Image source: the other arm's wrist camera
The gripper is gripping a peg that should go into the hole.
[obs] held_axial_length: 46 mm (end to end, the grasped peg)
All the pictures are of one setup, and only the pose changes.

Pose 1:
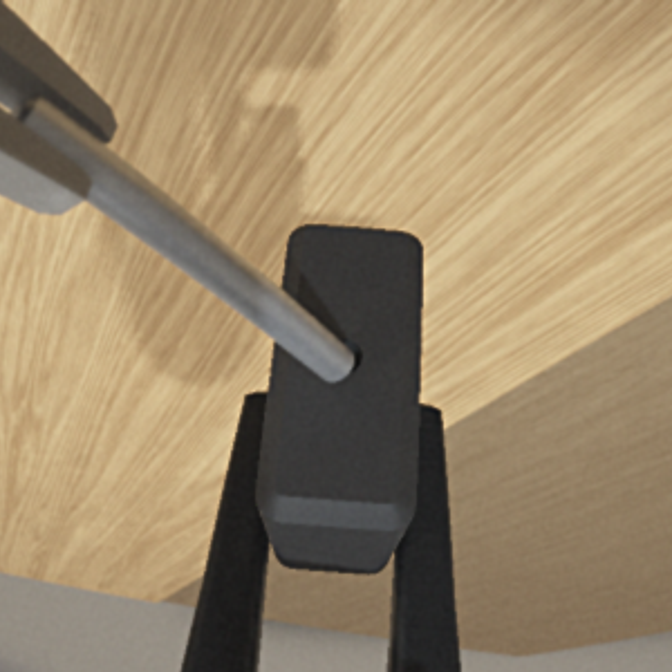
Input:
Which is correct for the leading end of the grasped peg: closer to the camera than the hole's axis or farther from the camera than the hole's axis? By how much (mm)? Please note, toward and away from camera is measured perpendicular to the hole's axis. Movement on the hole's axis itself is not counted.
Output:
Closer, 2 mm
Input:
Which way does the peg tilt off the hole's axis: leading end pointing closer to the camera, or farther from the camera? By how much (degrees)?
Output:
Closer, 2 deg
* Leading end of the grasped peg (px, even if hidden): (339, 366)

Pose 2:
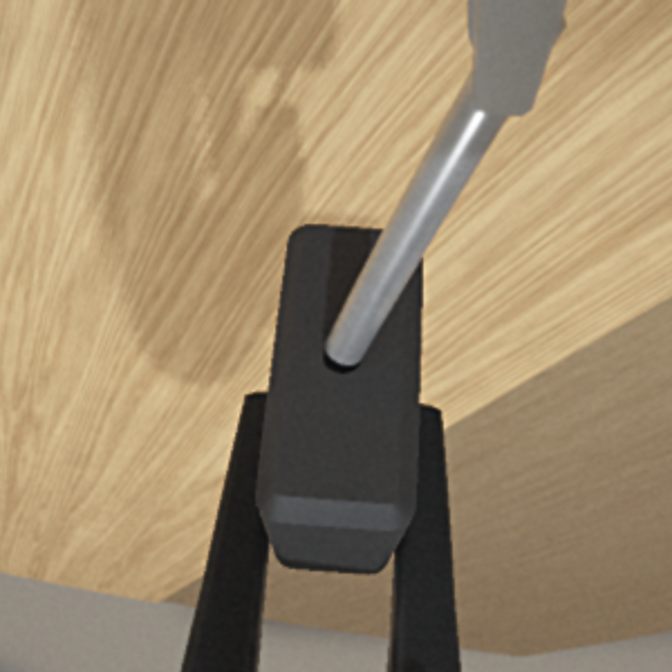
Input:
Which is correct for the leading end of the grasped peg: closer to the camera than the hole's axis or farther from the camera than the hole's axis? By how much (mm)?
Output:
0 mm
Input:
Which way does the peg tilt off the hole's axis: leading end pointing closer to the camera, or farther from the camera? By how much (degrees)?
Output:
Closer, 13 deg
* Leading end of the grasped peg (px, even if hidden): (342, 352)

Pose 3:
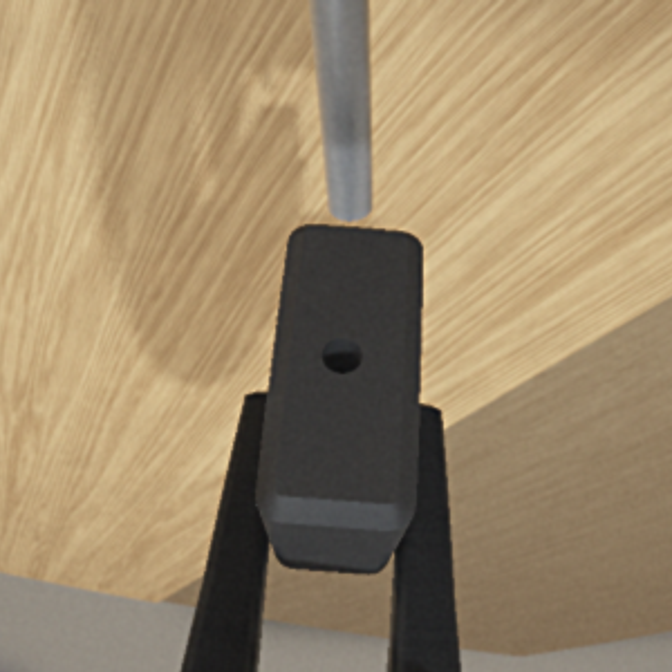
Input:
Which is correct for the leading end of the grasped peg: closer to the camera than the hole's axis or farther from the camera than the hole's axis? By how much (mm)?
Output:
Farther, 8 mm
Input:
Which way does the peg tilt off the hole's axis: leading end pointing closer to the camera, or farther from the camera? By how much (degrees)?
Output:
Closer, 4 deg
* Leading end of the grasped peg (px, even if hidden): (350, 209)

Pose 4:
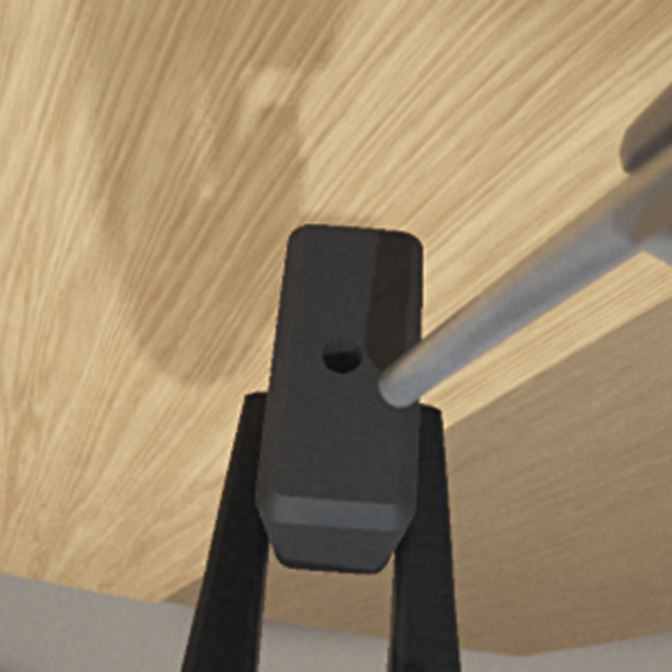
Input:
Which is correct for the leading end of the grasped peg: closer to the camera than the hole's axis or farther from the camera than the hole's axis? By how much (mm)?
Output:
Closer, 6 mm
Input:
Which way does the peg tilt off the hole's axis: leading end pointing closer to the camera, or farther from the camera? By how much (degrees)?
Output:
Farther, 1 deg
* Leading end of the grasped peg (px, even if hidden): (395, 388)

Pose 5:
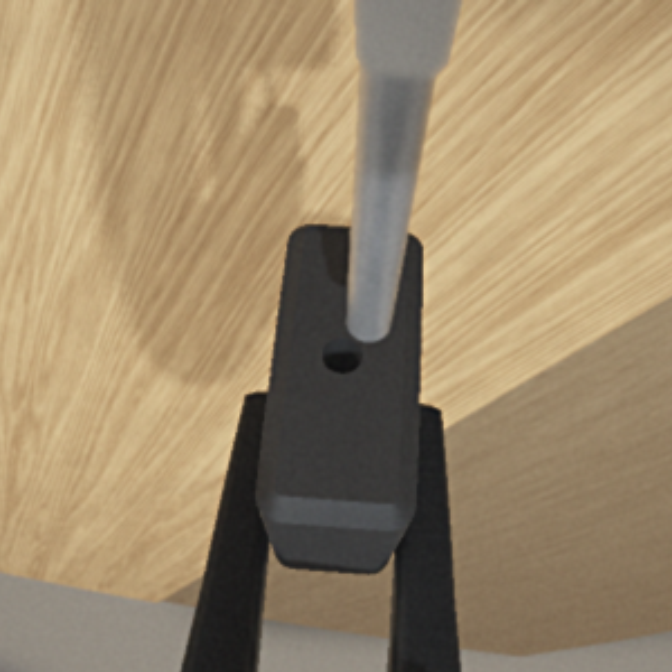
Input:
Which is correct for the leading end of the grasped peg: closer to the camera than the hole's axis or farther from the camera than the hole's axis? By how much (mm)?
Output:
Closer, 1 mm
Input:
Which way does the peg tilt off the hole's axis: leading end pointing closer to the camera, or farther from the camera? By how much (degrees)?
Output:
Farther, 4 deg
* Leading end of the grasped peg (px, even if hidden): (368, 324)

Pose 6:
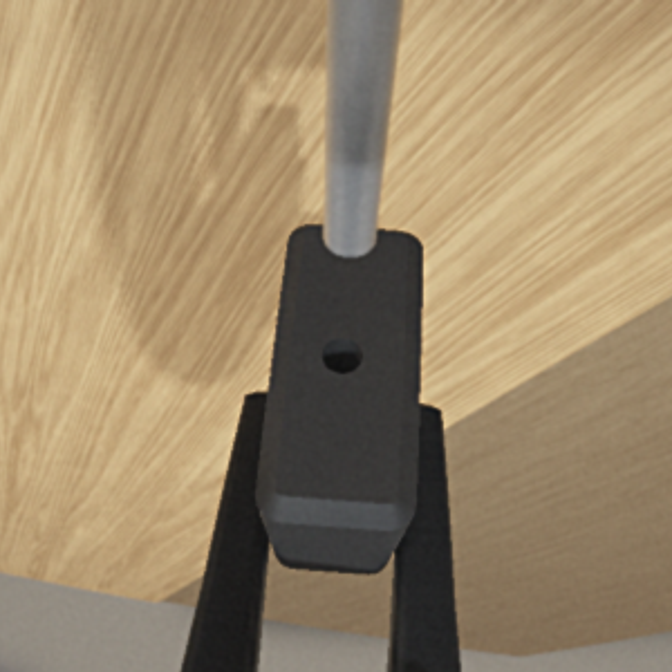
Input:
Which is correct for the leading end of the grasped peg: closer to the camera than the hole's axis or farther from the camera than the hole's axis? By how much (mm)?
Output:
0 mm
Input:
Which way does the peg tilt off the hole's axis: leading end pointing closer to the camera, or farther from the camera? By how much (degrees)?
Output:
0 deg
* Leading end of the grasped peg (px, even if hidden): (349, 240)

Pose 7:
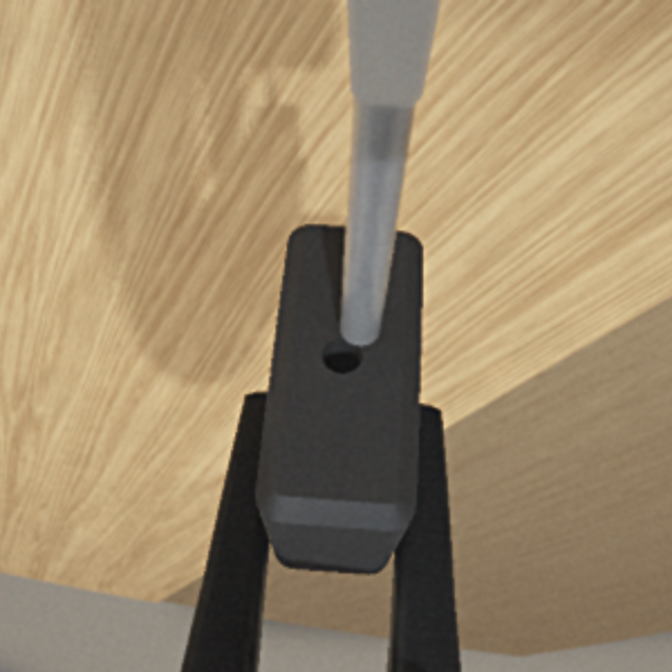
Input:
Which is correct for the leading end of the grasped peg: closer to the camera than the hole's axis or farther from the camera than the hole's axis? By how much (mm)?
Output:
Farther, 2 mm
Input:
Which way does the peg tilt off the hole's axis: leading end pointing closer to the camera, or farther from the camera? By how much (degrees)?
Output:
0 deg
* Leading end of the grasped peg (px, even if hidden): (360, 331)

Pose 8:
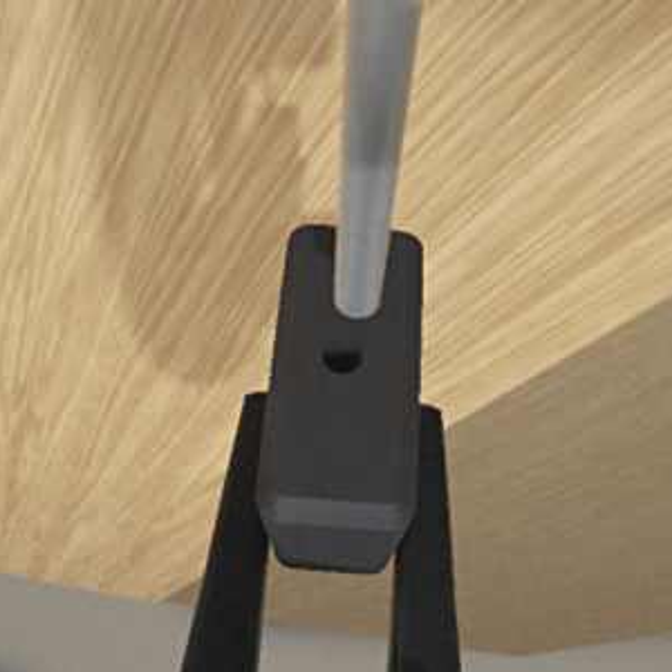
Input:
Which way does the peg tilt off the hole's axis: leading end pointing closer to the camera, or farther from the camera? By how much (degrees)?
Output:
0 deg
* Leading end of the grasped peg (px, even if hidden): (356, 301)
